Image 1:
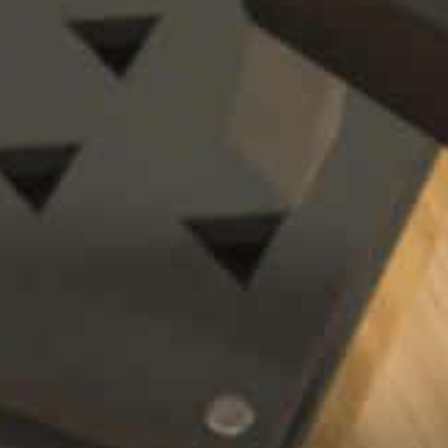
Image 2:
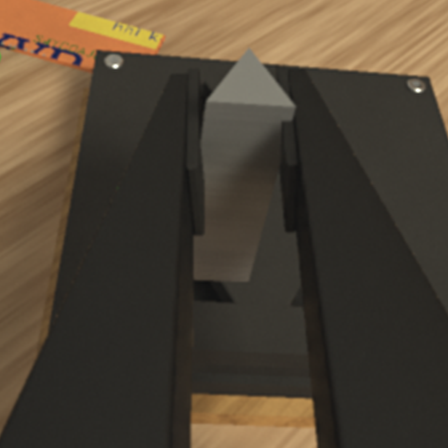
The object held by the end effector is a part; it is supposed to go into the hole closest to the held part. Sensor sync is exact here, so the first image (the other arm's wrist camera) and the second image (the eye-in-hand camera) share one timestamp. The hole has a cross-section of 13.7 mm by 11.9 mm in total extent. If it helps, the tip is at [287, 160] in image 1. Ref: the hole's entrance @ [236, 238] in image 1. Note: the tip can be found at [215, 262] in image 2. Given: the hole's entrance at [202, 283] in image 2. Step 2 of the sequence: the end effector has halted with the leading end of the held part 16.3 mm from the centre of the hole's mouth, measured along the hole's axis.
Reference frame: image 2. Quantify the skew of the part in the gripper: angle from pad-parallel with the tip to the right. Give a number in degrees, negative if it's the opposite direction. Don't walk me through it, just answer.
-8

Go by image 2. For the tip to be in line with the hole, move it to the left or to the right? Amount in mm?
left, 1.7 mm

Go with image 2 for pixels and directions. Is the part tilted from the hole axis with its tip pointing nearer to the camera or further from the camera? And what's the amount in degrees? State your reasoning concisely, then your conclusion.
Tip at [215, 262]
50 mm back along its center line: [246, 103]
If it were straight, that would be at [251, 81]
The difference has a component of 22.0 px nearer to the camera
At about 4.48 px/mm, that's 22.0 / 4.48 = 4.9 mm
Its upper end leans asin(4.9 / 50) = 6° that way, so its tip points further from the camera
=> further, 6 degrees

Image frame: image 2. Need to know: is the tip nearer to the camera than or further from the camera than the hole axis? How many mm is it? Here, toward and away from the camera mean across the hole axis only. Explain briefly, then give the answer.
Image 2: tip at [215, 262], hole at [202, 283]
Image 1: tip at [287, 160], hole at [236, 238]
Let g be the gap along the axis, d the offset away from image 2's camera, and s the offset to the right in image 2
s ≈ 1.7 mm
In image 2 it looks 4.3 mm out along the axis: 0.53 g + 0.85 d - 0.01 s = 4.3
In image 1 it looks 5.3 mm across the axis (right is positive): -0.88 d + 0.47 s = 5.3
Solving: g = 16.3 mm, d = -5.1 mm
=> nearer, 5.1 mm
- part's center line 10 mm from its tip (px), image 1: [299, 107]
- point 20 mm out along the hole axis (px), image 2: [213, 228]
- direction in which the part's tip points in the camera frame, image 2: [-0.10, 0.70, 0.71]
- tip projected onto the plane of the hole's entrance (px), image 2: [206, 306]
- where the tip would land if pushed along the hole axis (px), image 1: [279, 247]

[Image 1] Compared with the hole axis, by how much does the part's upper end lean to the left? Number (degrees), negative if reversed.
-5

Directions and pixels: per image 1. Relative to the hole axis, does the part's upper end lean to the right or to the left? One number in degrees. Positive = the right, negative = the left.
5

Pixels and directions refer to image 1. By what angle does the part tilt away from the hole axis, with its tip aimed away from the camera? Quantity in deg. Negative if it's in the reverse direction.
3

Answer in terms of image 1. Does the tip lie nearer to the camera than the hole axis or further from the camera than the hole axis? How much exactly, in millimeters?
nearer, 0.9 mm
